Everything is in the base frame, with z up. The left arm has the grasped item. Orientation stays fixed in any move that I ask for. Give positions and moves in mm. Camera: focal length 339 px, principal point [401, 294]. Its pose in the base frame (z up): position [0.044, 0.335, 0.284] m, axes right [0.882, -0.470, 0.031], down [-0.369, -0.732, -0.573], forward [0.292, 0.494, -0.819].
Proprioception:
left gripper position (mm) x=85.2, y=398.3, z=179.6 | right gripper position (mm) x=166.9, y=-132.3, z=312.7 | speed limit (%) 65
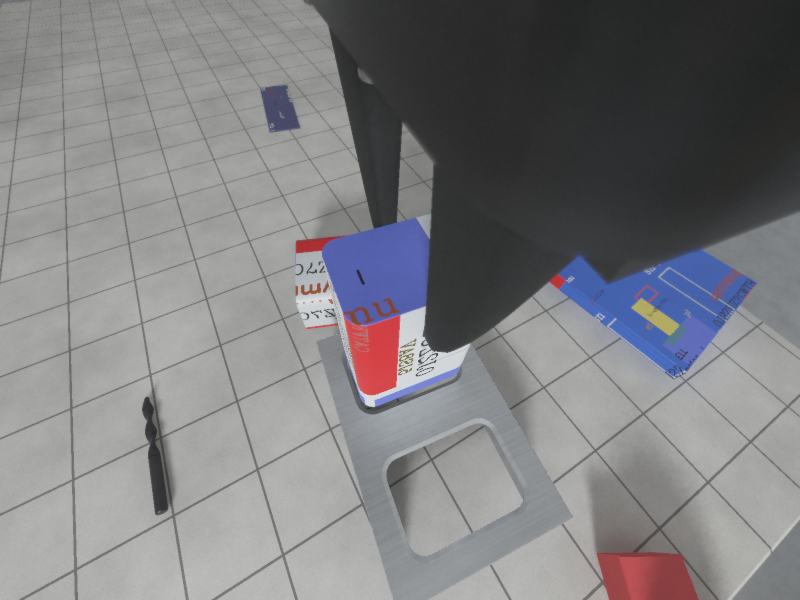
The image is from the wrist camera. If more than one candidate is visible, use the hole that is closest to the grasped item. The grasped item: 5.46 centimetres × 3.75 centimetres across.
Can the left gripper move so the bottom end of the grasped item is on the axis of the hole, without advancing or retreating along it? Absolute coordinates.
x=85.0, y=398.5, z=179.6

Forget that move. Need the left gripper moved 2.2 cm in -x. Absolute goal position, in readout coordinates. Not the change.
x=63.2, y=398.3, z=179.6
